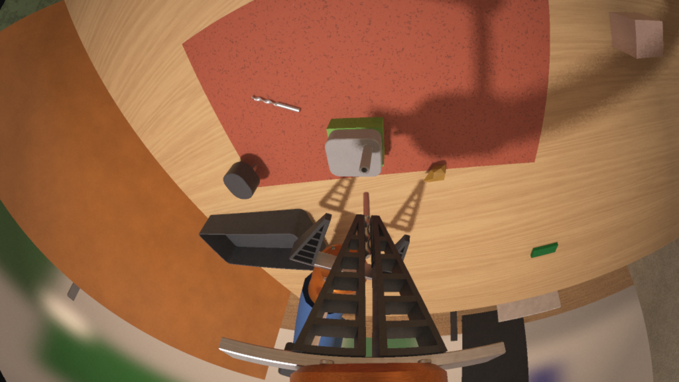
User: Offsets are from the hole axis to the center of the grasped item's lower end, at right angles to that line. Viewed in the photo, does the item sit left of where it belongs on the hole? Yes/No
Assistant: No
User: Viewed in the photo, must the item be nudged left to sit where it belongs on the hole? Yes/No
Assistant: Yes
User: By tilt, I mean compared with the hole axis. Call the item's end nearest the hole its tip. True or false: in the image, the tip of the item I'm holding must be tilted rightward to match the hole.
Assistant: True
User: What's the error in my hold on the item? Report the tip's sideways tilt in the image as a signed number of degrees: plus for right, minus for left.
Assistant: -7°
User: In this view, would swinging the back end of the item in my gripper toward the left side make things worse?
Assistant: No
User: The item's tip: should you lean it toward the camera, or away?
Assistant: toward
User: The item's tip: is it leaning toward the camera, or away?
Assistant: away
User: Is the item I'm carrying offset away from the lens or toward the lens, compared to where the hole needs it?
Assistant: It's offset away from the lens.
